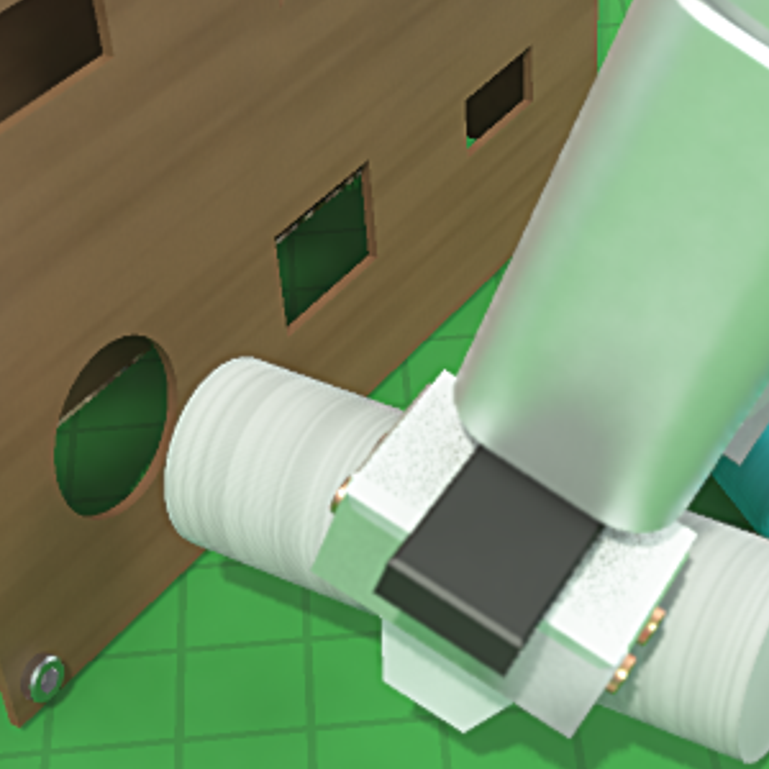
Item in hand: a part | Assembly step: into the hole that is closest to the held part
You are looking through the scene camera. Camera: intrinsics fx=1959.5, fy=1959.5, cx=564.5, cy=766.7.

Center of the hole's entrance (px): (118,428)
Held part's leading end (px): (226,452)
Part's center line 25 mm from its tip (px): (384,511)
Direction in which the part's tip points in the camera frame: [-0.87, -0.36, 0.34]
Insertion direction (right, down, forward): [-0.87, -0.35, 0.34]
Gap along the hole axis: 18.5 mm
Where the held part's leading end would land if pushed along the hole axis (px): (115,411)
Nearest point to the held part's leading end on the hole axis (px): (228,469)
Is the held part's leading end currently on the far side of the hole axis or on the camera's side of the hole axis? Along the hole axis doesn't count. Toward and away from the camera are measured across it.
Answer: Camera's side
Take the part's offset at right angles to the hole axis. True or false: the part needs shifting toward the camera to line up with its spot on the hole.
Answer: False
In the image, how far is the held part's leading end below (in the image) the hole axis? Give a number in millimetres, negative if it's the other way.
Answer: -2.0
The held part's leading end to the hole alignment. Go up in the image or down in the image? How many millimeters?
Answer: 2.0 mm down
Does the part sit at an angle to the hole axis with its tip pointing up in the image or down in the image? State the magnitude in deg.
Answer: 0°
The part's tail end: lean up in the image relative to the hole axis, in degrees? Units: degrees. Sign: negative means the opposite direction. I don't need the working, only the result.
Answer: 0
